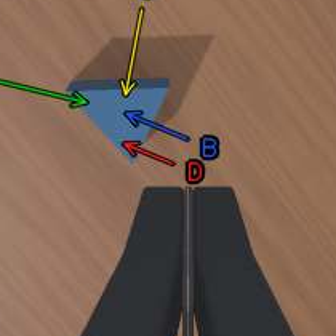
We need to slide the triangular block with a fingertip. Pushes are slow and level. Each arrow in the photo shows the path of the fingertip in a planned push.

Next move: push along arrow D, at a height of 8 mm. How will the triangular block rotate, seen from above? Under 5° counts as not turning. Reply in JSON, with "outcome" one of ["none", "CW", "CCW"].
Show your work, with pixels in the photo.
The push goes from [173, 164] to [124, 144].
In the photo, it goes mostly left.
The center of mass is at [124, 109].
The push's line passes below the center of mass.
Pushing left, below the center of mass, turns it clockwise.
Answer: {"outcome": "CW"}
